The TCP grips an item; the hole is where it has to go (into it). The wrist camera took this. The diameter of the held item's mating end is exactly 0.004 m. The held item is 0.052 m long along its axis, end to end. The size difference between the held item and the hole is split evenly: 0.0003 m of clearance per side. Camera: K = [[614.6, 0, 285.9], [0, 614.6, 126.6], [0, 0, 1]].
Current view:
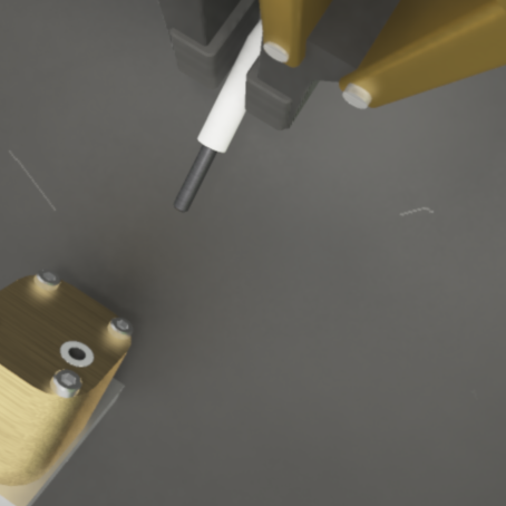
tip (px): (179, 209)
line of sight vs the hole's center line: 52 degrees

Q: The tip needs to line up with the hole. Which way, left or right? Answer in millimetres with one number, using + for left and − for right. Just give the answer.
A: 5

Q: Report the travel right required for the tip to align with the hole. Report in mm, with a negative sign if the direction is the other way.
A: -5
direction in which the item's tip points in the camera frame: [-0.45, 0.88, 0.13]

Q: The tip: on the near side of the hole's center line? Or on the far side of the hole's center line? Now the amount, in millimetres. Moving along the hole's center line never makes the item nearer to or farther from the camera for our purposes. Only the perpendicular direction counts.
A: far side, 6 mm
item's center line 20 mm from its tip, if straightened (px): (217, 140)
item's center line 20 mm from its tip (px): (215, 137)

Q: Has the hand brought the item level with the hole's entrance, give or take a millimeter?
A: no

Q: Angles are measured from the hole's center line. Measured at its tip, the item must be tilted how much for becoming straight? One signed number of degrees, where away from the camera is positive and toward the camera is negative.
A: +4°
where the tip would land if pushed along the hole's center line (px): (102, 348)
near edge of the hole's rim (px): (73, 359)
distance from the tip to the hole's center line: 8 mm
